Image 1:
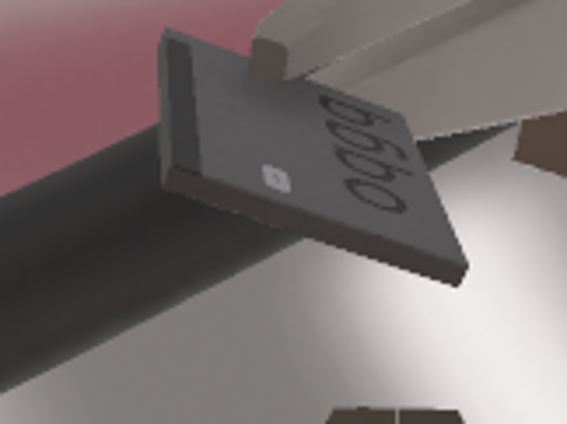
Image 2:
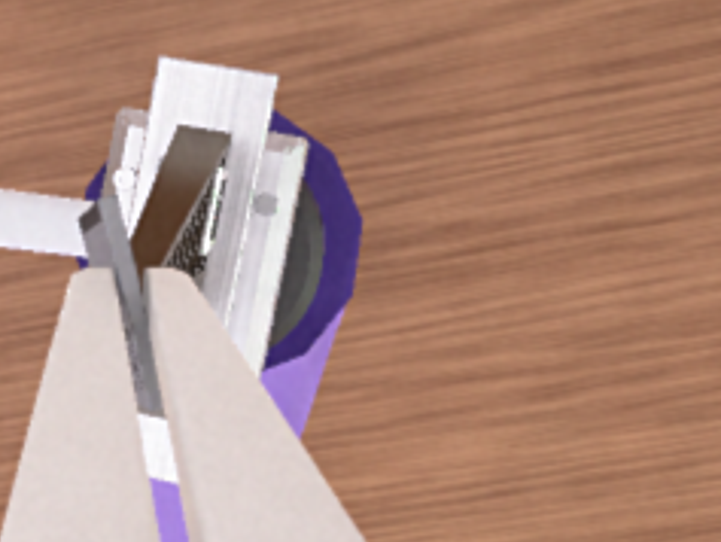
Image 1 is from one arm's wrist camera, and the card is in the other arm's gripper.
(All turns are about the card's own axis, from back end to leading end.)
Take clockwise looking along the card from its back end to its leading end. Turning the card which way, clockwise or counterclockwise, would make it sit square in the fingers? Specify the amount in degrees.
clockwise, 14 degrees
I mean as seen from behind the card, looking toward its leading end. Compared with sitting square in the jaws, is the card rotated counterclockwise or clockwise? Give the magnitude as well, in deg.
counterclockwise, 14 degrees
